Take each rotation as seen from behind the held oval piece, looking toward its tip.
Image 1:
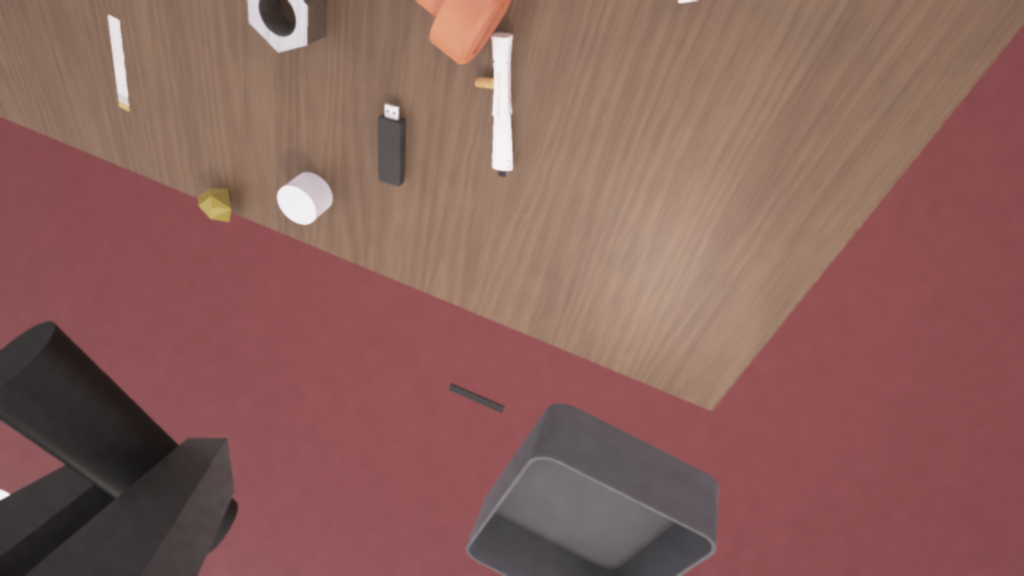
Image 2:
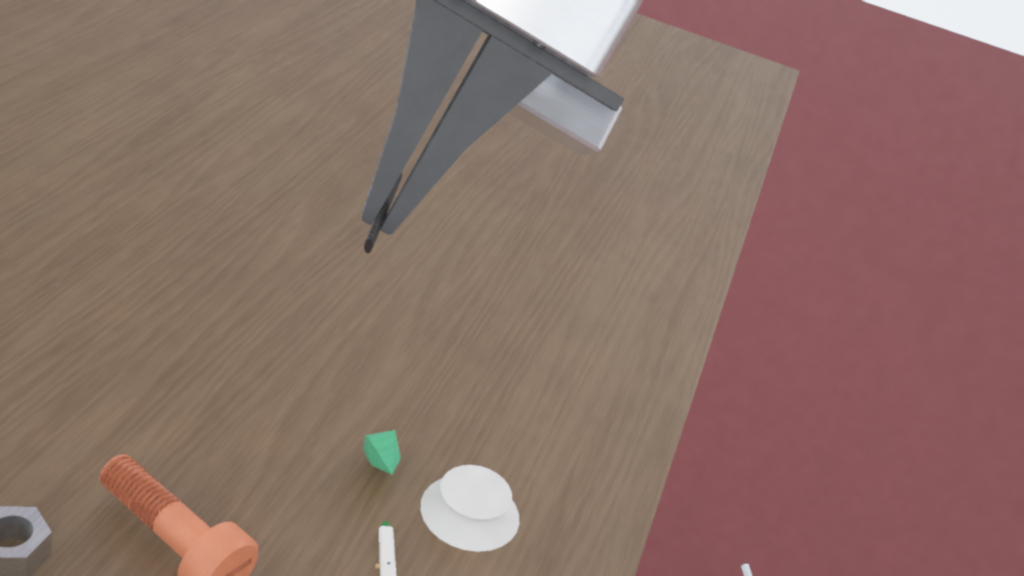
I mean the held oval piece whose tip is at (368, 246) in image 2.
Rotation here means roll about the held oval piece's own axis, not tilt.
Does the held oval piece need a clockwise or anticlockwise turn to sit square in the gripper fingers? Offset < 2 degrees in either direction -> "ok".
Anticlockwise
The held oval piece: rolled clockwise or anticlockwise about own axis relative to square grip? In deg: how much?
18.3 degrees clockwise
